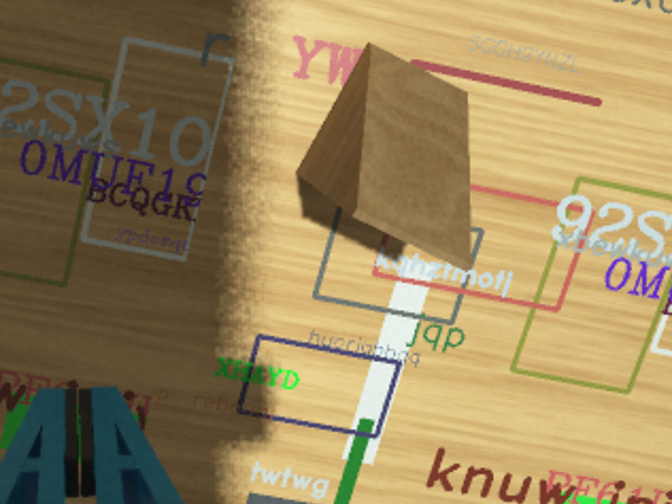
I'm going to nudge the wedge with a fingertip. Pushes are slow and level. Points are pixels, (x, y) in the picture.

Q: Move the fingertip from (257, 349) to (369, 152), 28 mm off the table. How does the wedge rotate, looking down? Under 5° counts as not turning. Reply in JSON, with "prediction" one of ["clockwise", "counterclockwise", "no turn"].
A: {"prediction": "clockwise"}
